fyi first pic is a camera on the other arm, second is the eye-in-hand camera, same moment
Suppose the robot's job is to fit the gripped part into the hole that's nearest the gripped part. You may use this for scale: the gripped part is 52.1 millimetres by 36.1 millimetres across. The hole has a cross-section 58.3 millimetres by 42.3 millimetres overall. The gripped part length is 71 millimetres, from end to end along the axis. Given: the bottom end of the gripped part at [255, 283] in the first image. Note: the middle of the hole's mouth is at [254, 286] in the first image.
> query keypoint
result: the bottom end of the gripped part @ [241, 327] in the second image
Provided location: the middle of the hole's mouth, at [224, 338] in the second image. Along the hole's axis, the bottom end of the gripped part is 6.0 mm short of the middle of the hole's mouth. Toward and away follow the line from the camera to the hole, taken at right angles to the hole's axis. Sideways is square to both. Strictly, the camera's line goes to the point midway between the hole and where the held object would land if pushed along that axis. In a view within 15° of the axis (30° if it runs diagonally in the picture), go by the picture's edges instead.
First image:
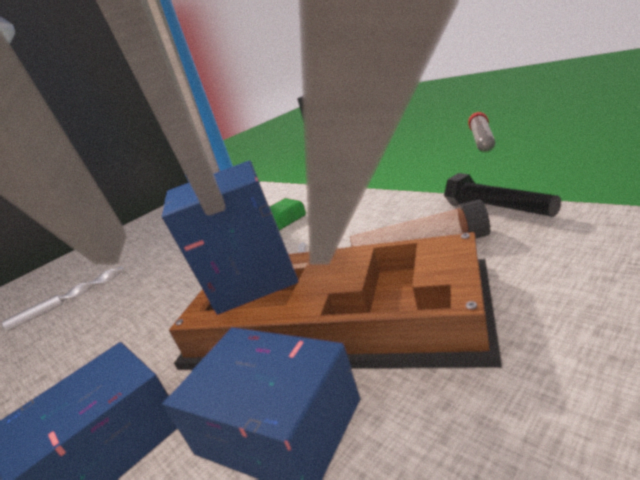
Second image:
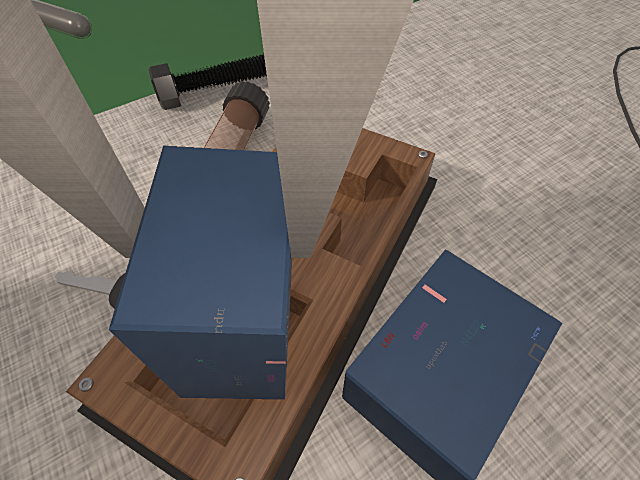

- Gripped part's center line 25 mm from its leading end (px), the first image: [240, 251]
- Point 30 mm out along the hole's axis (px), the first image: [238, 247]
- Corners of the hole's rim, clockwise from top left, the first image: [230, 272], [304, 264], [284, 303], [202, 309]
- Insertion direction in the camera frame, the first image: [0.27, 0.86, 0.43]
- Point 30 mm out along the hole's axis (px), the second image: [205, 306]
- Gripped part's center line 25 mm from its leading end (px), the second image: [235, 301]
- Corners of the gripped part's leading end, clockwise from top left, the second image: [206, 268], [289, 271], [282, 397], [184, 395]
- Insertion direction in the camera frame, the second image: [0.00, 0.57, 0.82]
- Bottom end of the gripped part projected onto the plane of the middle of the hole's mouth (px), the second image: [244, 333]
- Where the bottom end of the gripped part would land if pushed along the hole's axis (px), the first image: [258, 291]

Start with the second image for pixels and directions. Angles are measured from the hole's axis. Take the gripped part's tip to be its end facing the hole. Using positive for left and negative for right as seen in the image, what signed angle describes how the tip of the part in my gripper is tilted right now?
3°

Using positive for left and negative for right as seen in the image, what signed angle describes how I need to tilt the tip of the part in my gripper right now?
-3°

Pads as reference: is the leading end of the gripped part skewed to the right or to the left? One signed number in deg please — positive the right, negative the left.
-5

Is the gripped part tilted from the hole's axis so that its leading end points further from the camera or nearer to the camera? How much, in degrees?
4° further

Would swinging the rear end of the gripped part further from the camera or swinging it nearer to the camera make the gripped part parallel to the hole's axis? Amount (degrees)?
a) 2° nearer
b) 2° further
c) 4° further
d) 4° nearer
c

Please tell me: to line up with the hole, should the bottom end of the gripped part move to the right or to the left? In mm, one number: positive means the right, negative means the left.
-7.7

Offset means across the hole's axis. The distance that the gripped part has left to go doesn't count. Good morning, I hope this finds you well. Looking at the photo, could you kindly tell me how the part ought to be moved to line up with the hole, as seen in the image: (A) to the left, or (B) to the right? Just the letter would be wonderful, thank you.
A

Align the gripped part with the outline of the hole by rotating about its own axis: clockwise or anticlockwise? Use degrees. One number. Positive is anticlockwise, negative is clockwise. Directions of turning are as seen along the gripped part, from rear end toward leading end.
-28
